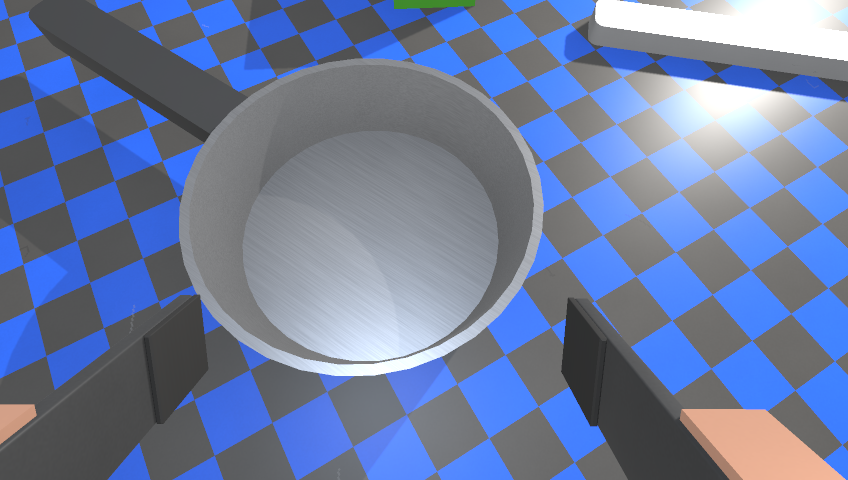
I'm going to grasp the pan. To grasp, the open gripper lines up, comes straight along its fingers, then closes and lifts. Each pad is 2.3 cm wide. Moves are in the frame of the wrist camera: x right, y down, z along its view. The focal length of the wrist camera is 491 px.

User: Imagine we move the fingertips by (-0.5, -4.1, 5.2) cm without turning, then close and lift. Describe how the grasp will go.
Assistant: A finger hits the pan on the way in.
